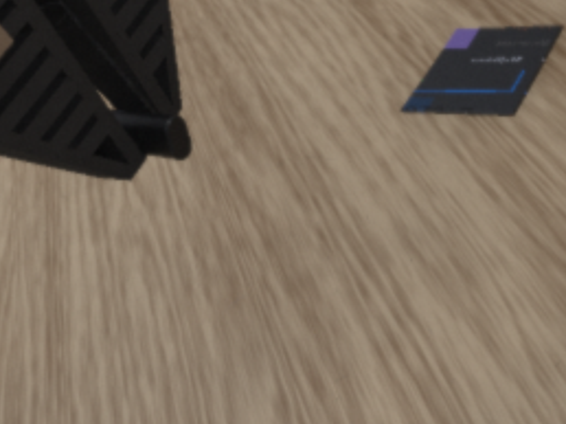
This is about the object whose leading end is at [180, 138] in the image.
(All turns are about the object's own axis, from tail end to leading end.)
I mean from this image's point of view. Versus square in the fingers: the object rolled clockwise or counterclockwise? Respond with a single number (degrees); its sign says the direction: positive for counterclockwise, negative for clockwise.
-25
